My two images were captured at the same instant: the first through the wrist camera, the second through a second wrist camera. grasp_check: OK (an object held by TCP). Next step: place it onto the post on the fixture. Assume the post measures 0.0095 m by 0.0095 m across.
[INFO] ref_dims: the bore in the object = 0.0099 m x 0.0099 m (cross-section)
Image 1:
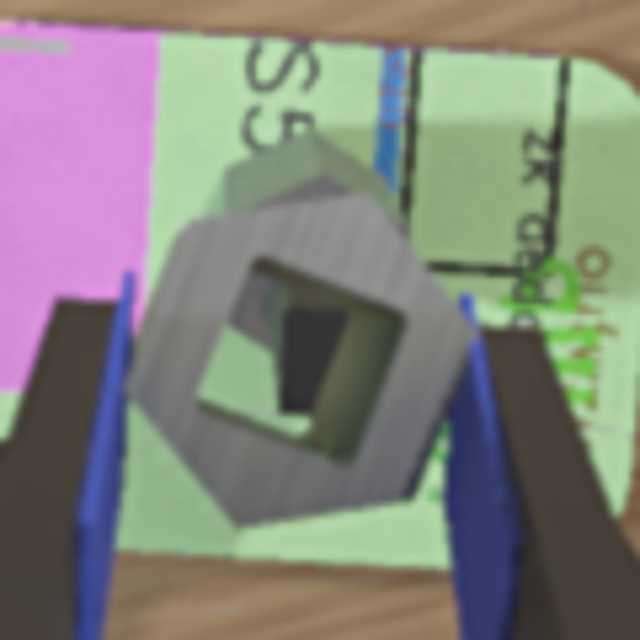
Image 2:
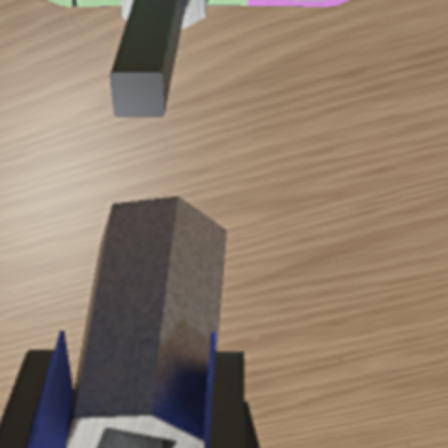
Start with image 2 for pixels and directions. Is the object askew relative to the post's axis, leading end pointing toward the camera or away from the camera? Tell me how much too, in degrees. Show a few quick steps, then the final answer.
If it were straight, the object would be seen about 41° from end-on
It's seen about 53° from end-on
Its back end leans 53 - 41 = 12° away from the camera, so its leading end points toward the camera
Final answer: toward, 12°
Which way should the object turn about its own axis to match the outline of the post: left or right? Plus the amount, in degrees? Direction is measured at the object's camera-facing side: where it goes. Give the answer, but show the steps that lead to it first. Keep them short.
Across its leading end, its midline runs from x=106, y=222 to x=218, y=247
Matched to the post, that would run from x=105, y=233 to x=220, y=237
So it's rolled about 18° right
Final answer: left, 18°
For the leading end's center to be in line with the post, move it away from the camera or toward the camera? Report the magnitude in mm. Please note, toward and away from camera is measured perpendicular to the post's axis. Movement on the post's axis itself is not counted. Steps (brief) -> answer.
Image 2: leading end at x=162, y=235, post at x=137, y=95
Image 1: leading end at x=264, y=349, post at x=336, y=364
Let g be the gap along the axis, d the offset away from image 2's camera, and s the offset to the right in image 2
s ≈ 8.7 mm
In image 2 it looks 20.5 mm out along the axis: 0.54 g + 0.84 d - 0.04 s = 20.5
In image 1 it looks -2.2 mm out along the axis: 0.22 g - 0.85 d - 0.49 s = -2.2
Solving: g = 30.2 mm, d = 5.4 mm
Final answer: toward, 5.4 mm
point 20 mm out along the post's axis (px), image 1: x=349, y=420
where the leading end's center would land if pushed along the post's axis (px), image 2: x=179, y=128
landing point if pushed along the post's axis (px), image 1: x=256, y=274
